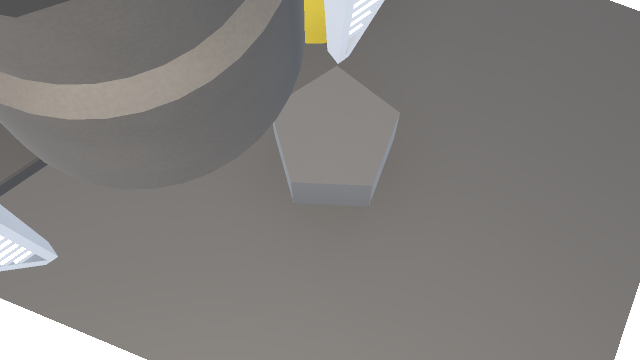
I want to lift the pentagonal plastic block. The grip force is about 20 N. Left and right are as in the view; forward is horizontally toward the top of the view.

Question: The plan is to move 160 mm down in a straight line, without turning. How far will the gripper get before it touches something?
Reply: About 142 mm
